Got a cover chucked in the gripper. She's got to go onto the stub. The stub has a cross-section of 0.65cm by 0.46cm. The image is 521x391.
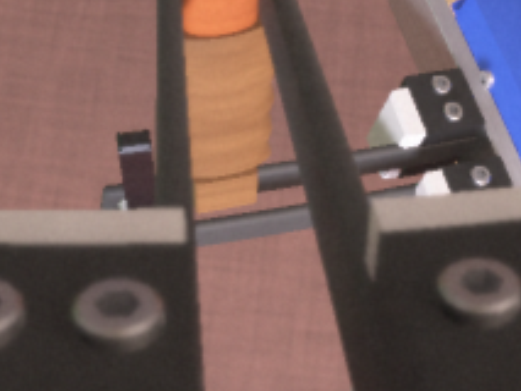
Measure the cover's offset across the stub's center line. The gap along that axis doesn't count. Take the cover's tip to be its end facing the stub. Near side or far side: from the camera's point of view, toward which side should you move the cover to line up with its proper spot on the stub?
Far side
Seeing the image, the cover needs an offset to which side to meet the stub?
The left
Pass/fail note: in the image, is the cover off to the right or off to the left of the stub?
Off to the right
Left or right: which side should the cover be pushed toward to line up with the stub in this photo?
left
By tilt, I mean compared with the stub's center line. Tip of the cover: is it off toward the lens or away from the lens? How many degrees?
Toward the lens, 8°
